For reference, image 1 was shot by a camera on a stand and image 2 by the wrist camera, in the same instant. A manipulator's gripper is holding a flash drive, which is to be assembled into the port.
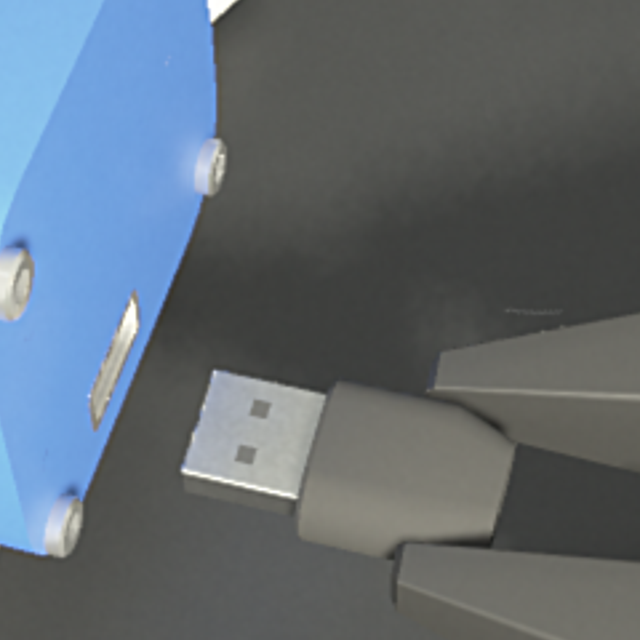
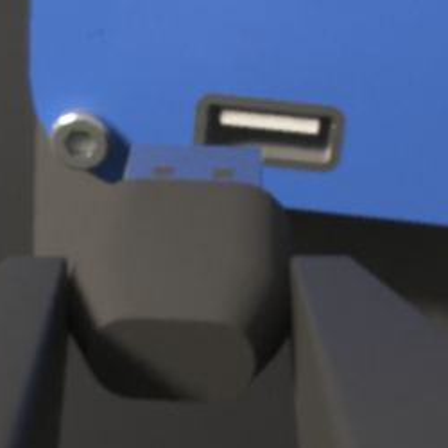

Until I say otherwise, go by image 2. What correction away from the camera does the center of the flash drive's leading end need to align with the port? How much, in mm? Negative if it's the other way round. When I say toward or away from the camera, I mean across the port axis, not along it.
1
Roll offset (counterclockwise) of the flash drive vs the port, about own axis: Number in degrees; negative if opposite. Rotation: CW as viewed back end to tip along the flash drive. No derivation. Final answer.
4
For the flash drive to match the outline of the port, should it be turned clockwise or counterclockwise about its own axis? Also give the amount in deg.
4° clockwise
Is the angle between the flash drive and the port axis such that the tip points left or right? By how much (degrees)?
2° left
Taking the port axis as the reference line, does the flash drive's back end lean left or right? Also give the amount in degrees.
2° right
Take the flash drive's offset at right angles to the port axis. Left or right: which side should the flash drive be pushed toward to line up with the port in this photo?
right
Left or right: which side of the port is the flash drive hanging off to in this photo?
left
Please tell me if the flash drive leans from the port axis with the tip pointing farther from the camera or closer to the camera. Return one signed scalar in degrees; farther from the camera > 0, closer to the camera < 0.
0
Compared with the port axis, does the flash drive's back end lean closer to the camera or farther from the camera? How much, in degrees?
0°
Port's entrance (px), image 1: (115, 360)
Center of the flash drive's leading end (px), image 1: (199, 430)
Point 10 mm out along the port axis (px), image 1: (208, 383)
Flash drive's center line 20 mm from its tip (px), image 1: (393, 474)
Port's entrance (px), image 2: (268, 133)
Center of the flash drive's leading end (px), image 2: (197, 166)
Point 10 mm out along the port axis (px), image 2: (263, 177)
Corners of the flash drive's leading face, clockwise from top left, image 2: (131, 142), (263, 146), (262, 190), (132, 186)
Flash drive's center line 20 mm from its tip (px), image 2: (181, 280)
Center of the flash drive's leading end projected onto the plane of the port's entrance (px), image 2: (207, 117)
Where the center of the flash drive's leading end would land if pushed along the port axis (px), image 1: (93, 403)
